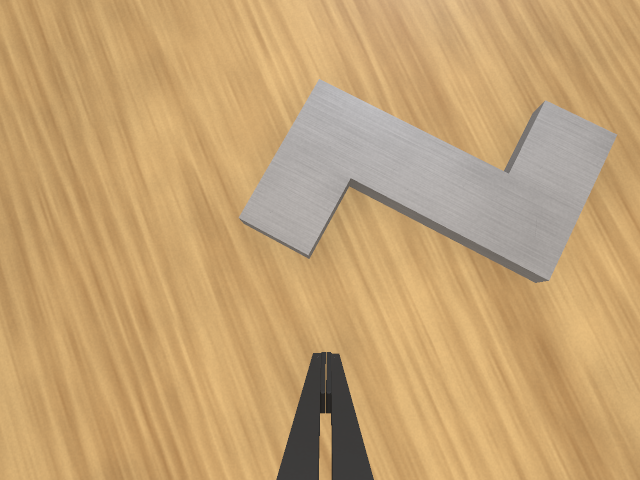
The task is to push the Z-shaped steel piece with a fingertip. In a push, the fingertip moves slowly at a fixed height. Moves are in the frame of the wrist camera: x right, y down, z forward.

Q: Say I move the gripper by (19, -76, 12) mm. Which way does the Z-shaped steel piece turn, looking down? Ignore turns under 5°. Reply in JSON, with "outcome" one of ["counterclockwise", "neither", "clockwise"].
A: {"outcome": "clockwise"}
